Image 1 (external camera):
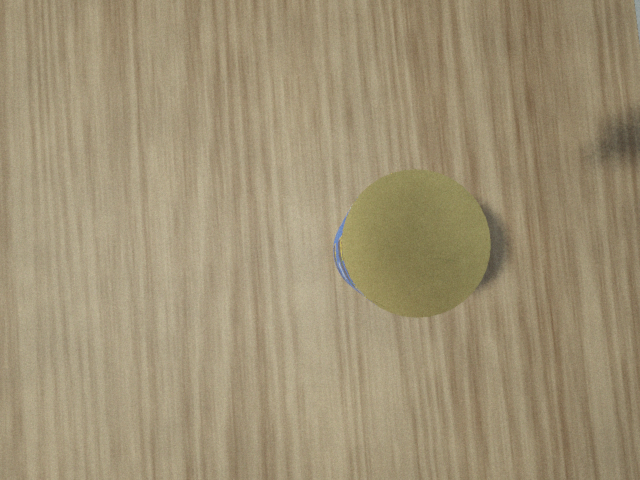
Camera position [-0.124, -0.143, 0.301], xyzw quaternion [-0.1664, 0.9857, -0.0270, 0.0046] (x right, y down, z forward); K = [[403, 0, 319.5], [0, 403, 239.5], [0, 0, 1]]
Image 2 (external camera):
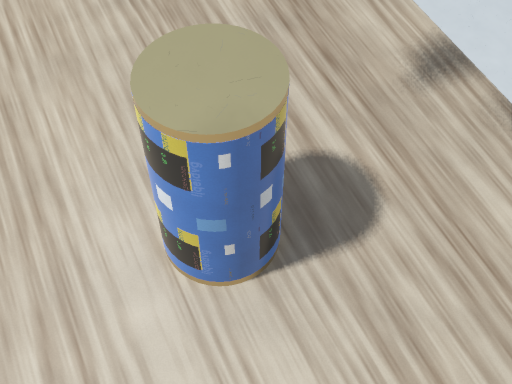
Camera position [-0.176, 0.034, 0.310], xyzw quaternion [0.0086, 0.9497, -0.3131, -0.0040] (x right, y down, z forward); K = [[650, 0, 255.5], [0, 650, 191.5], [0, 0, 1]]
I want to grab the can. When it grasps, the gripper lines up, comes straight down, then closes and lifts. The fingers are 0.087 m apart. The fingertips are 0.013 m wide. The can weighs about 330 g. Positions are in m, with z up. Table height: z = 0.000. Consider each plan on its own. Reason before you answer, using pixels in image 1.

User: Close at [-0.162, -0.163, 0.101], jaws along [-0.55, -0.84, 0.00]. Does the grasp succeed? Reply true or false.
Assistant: Open fingertips: [336, 302] and [474, 195]
Their height above the table: 0.101 m
Way in: clear.
The fingers overlap it by 0.021 m from their tips.
Width at the pads: 0.065 m
Once gripped, the pads press on it head-on.
Weight: about 330 g
Center of mass: [391, 247], 0.001 m horizontally from the middle of where it's gripped
The pads can hold that.
Answer: true

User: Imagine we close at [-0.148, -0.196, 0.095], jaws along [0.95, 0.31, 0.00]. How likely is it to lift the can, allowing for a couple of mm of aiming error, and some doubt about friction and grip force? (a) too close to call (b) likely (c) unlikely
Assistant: Open fingertips: [314, 178] and [482, 181]
Their height above the table: 0.095 m
Way in: clear.
The fingers overlap it by 0.027 m from their tips.
They meet a corner or a slope.
That's too steep for friction to hold.
Answer: c

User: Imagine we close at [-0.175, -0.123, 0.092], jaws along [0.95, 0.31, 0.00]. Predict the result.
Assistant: Open fingertips: [317, 329] and [487, 333]
Their height above the table: 0.092 m
Way in: clear.
Between the pads: nothing. They close 0.005 m to the side of it.
Answer: The fingers miss it, and close on air.
